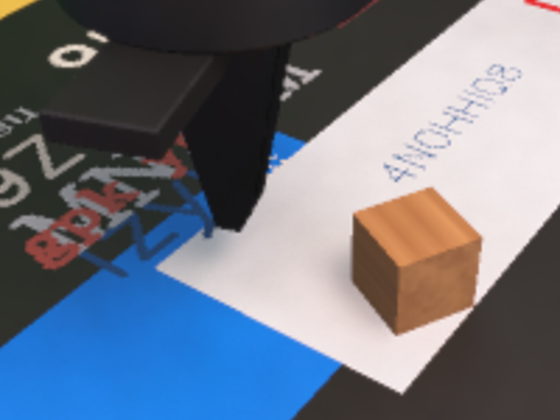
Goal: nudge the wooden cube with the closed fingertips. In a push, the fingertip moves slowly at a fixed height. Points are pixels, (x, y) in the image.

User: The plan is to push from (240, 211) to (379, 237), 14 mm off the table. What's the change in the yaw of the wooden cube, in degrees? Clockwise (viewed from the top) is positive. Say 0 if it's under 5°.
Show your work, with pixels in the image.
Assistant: In the image, it goes mostly right.
The center of mass is at (414, 260). Projected to the push's height, it's at (415, 245).
The push's line passes through the center of mass.
Pushing right, through the center of mass, slides it with almost no turn.
Answer: 0
